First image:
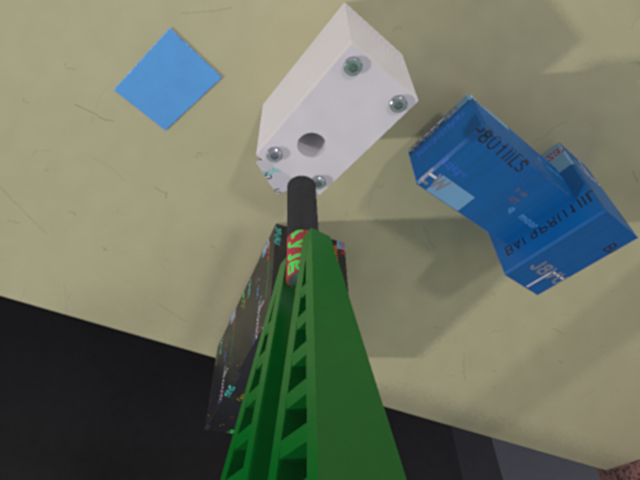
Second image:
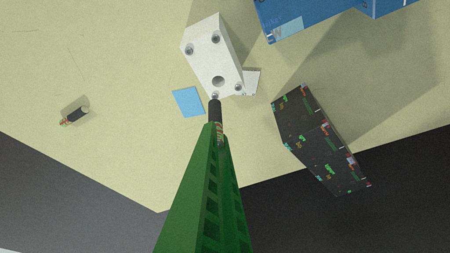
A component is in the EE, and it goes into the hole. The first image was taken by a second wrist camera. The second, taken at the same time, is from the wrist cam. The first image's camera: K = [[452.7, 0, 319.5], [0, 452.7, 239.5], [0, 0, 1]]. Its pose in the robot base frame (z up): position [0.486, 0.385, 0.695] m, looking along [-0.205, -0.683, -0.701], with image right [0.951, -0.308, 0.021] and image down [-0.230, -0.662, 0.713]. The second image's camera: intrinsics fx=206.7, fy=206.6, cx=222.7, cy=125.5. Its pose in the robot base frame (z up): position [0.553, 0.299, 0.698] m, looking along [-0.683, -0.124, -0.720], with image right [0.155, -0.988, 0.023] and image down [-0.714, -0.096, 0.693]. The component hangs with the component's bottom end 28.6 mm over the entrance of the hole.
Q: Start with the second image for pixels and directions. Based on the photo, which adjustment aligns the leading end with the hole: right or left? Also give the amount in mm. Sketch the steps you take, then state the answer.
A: Leading end at (214, 103), hole at (218, 81)
Gap along the axis ≈ 28.6 mm
Pushed straight in, it lands at (214, 84)
Its miss has a component of 3.6 px left
Scale that way ≈ 1.11 px/mm
Offset = 3.6 / 1.11 = 3.2 mm
Answer: right, 3.2 mm

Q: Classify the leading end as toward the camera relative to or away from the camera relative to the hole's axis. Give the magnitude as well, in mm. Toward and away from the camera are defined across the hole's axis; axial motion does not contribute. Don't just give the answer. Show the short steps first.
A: The second image: leading end at (214, 103), hole at (218, 81)
The first image: leading end at (301, 186), hole at (311, 145)
Let g be the gap along the axis, d the offset away from the second image's camera, and s the offset to the right in the second image
s ≈ -3.2 mm
In the second image it looks 17.4 mm out along the axis: 0.53 g + 0.85 d + 0.01 s = 17.4
In the first image it looks -3.9 mm across the axis (right is positive): -0.9 d + 0.43 s = -3.9
Solving: g = 28.4 mm, d = 2.8 mm
Answer: away, 2.8 mm

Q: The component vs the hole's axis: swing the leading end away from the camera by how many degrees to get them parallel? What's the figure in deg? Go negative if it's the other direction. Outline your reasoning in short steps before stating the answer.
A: If it were straight, the component would be seen about 38° from end-on
It's seen about 37° from end-on
Its rear end leans 38 - 37 = 1° toward the camera, so its leading end points away from the camera
Answer: -1
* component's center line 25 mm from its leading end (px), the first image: (302, 235)
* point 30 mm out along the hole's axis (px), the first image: (312, 191)
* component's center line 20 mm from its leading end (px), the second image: (215, 120)
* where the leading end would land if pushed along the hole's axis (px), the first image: (302, 141)
